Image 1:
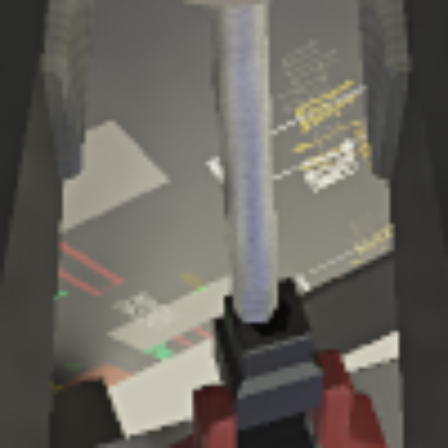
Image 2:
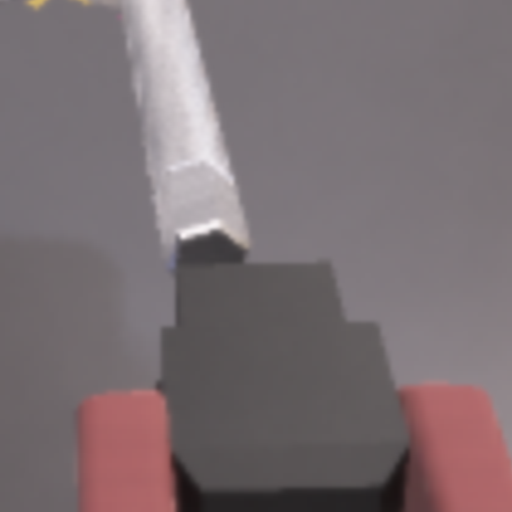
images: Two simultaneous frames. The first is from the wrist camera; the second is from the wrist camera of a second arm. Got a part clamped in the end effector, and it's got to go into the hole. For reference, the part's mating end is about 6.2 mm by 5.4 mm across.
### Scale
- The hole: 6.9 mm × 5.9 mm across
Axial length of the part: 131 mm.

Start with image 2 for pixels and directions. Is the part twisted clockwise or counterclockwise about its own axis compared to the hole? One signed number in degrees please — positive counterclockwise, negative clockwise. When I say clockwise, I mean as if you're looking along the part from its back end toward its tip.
-16
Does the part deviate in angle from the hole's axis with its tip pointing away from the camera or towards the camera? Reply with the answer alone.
Towards
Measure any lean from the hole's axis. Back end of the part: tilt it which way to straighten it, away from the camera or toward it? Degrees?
Toward the camera, 2°
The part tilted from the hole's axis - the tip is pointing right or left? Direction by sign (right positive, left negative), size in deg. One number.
2
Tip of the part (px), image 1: (255, 305)
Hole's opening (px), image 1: (268, 314)
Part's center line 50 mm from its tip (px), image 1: (242, 93)
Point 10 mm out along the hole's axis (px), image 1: (270, 281)
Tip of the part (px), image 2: (209, 260)
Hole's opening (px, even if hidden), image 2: (250, 319)
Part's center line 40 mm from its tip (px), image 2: (162, 47)
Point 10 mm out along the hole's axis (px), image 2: (238, 245)
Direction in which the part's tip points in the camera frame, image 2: [0.08, 0.55, -0.83]
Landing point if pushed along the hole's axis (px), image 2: (216, 308)
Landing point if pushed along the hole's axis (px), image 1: (254, 325)
